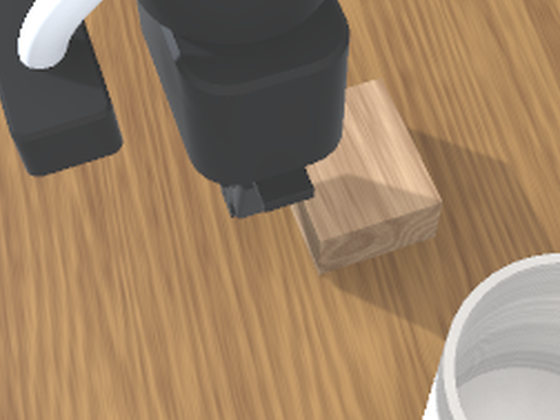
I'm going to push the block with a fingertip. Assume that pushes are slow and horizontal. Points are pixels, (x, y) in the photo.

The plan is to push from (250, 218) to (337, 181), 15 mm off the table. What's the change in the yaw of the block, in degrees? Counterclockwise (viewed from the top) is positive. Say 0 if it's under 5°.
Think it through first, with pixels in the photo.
In the photo, it goes mostly right.
The center of mass is at (350, 174).
The push's line passes through the center of mass.
Pushing right, through the center of mass, slides it with almost no turn.
Answer: 0
